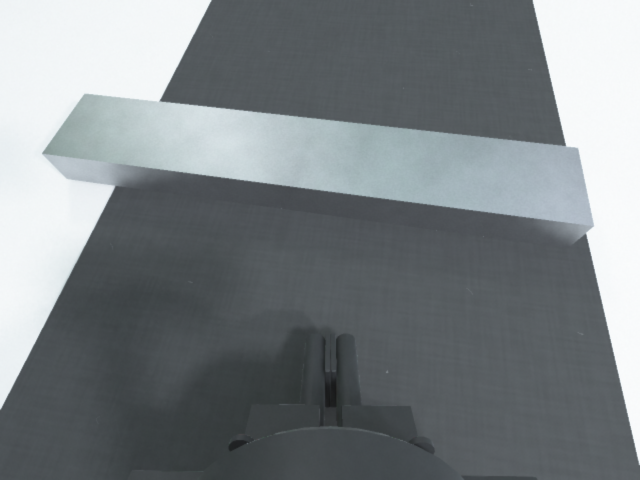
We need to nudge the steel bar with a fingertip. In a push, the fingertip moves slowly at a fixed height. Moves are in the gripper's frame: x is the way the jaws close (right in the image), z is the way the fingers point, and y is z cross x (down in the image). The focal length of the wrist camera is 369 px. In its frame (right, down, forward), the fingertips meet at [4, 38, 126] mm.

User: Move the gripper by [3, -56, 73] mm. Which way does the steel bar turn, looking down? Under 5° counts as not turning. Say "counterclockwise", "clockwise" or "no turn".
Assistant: counterclockwise

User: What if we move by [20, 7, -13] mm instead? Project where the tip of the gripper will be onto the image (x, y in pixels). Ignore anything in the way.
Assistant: [395, 396]
